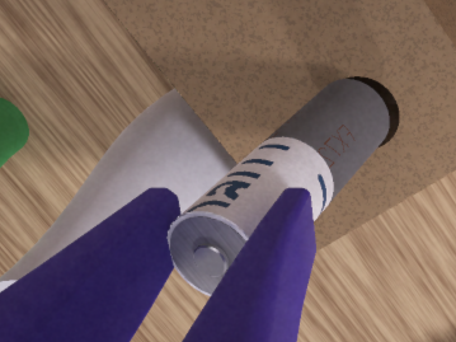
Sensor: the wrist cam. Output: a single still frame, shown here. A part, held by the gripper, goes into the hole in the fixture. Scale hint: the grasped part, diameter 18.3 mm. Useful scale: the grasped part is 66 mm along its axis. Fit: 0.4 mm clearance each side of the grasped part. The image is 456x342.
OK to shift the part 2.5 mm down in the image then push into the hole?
No. Swing the part's tail end 9° right and 3° up in the image, pivoting on its leading end. Then make that move, and guide it straight in.

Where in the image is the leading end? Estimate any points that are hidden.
x=353, y=115

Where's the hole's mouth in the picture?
x=361, y=113

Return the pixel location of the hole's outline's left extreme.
x=323, y=112

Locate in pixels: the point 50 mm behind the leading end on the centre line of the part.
x=253, y=216

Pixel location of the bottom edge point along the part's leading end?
x=357, y=150

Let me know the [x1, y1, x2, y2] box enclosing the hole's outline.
[323, 76, 399, 149]

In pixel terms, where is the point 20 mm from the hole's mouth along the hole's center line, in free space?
x=341, y=144

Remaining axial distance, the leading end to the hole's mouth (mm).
7.7 mm

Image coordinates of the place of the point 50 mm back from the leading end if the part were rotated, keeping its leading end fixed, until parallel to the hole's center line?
x=291, y=207

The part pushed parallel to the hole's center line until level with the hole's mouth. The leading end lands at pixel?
x=360, y=104

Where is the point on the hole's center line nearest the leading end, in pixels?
x=354, y=125
